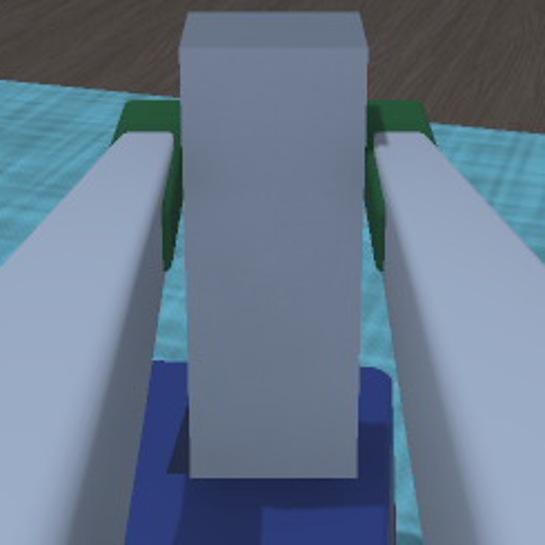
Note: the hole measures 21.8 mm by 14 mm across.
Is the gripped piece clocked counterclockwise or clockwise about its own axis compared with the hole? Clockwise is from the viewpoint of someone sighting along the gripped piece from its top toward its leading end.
counterclockwise
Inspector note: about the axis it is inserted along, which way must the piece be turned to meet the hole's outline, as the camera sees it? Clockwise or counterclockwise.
clockwise
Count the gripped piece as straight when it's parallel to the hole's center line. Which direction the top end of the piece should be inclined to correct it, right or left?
It should be inclined to the left.
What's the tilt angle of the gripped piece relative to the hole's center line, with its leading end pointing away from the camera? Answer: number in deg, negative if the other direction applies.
0
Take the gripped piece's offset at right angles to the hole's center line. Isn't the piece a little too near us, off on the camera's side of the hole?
Yes
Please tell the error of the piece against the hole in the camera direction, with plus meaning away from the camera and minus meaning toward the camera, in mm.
-3.5 mm
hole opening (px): (255, 440)
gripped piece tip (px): (273, 443)
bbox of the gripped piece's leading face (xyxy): [190, 411, 356, 478]
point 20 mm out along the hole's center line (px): (246, 312)
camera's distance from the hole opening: 16.0 cm
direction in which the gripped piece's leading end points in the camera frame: [0.00, 0.96, 0.29]
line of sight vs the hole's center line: 52 degrees
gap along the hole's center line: 2.2 mm
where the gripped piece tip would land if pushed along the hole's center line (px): (274, 456)
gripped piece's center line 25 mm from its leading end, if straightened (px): (263, 276)
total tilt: 3 degrees
